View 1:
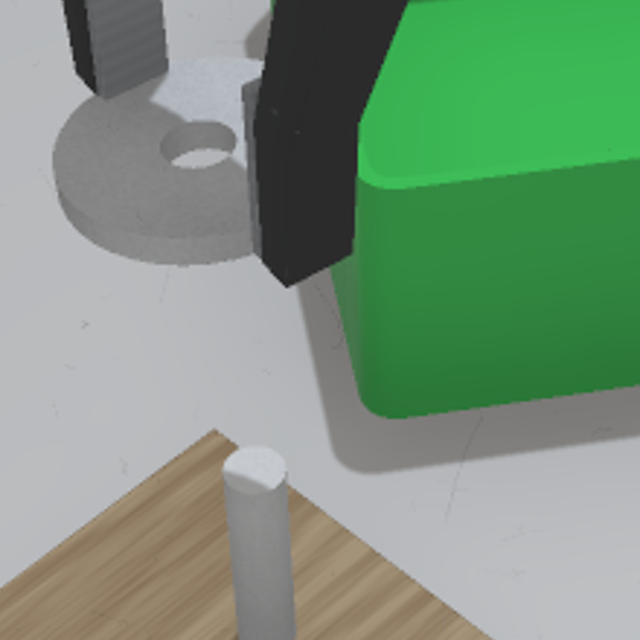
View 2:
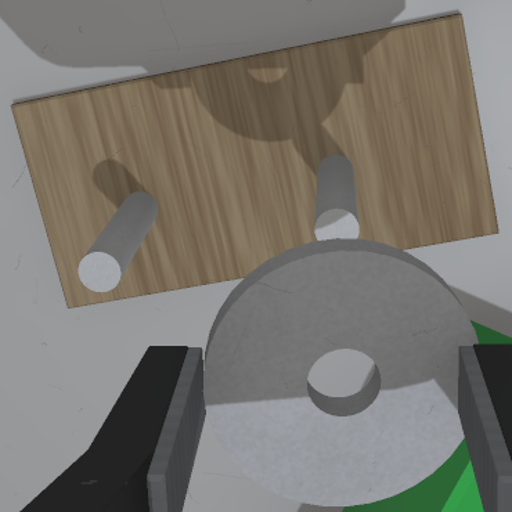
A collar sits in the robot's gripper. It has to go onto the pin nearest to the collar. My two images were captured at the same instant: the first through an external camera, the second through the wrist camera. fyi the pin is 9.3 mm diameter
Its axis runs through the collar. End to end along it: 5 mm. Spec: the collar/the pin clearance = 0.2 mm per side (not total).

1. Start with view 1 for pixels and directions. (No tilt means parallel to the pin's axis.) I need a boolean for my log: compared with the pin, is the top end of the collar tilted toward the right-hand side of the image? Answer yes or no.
no
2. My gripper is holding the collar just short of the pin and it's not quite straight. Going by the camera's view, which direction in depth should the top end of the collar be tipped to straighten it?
Toward the camera
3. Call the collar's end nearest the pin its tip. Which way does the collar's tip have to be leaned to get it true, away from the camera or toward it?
Away
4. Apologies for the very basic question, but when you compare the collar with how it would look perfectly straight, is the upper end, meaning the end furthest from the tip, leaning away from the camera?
Yes
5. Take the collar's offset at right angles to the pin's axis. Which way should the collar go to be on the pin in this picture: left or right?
right
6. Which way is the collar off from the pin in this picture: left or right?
left
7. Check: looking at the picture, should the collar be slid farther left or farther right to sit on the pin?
Farther right
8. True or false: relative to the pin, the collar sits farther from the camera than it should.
False
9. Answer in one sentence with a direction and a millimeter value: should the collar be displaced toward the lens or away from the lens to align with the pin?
It should be displaced 2.2 mm away from the lens.
